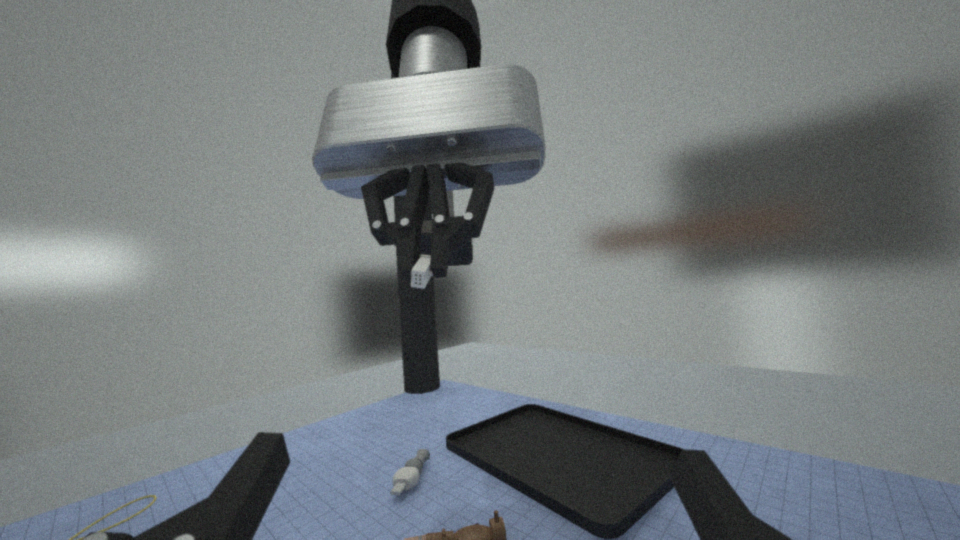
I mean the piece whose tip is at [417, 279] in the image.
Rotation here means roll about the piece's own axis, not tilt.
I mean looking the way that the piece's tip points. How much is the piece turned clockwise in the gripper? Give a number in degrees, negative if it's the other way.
-12.3
